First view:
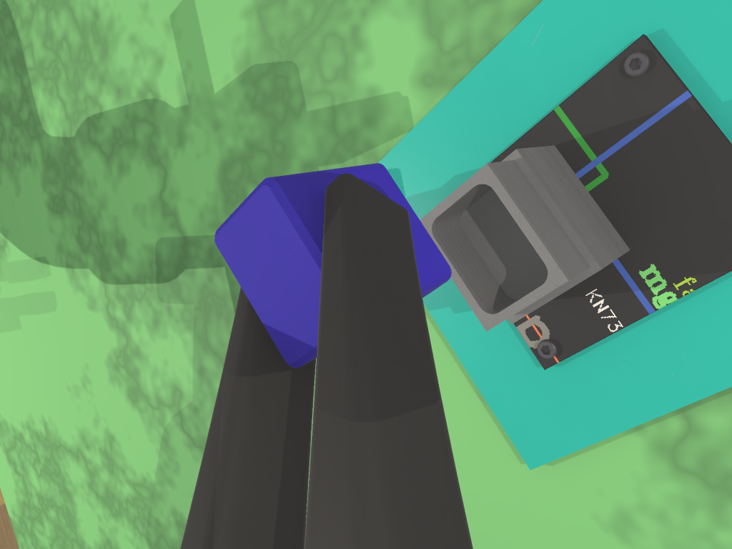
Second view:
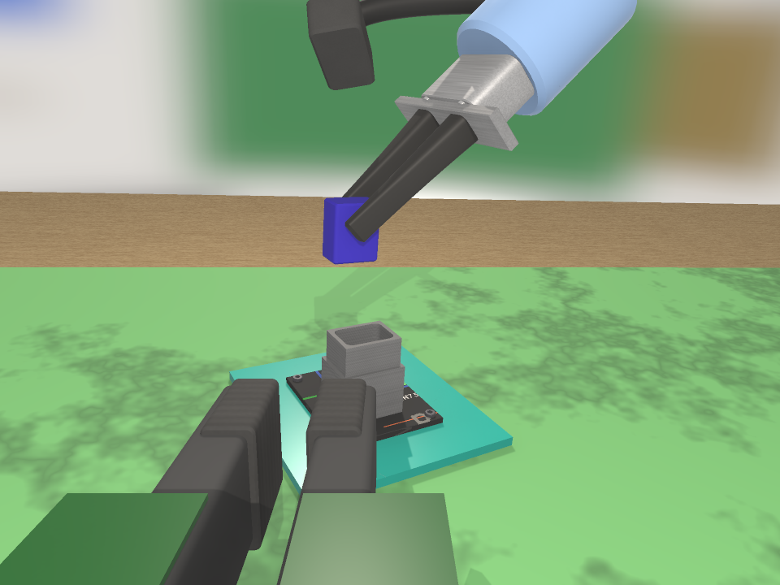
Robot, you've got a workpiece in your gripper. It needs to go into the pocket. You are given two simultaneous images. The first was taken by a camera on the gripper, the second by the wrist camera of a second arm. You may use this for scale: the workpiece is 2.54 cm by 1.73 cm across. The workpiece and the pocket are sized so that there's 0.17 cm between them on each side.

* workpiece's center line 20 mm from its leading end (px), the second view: (351,221)
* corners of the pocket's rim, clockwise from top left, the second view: (332,331), (378,322), (395,337), (348,346)
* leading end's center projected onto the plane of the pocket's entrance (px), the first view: (485,213)

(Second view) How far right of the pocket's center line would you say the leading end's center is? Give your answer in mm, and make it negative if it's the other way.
-9.0

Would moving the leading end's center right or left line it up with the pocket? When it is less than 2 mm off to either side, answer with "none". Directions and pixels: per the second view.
right

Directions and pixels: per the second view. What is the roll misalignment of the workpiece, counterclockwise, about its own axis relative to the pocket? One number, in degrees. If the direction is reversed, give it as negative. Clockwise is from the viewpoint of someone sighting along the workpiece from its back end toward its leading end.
-1
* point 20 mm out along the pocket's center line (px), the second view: (365,300)
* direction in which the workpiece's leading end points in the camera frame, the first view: [0.55, -0.22, 0.80]

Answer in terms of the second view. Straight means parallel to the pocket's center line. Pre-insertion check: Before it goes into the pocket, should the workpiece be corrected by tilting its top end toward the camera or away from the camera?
Its top end should be tilted 2° toward the camera.

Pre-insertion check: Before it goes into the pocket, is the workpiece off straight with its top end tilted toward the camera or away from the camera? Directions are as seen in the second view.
Its top end is tilted 2° away from the camera.
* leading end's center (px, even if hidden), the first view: (387,240)
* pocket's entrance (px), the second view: (363,334)
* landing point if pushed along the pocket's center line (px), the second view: (347,332)
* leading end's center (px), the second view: (349,258)
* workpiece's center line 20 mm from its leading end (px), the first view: (323,262)

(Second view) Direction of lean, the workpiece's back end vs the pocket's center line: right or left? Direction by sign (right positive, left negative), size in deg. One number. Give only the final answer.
1

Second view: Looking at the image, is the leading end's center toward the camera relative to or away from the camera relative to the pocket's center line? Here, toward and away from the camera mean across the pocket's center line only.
away

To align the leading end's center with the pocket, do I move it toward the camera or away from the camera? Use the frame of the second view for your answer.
toward
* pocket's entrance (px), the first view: (486,250)

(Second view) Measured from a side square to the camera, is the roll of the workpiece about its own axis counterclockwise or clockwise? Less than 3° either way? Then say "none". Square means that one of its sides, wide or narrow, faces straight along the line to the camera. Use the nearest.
counterclockwise
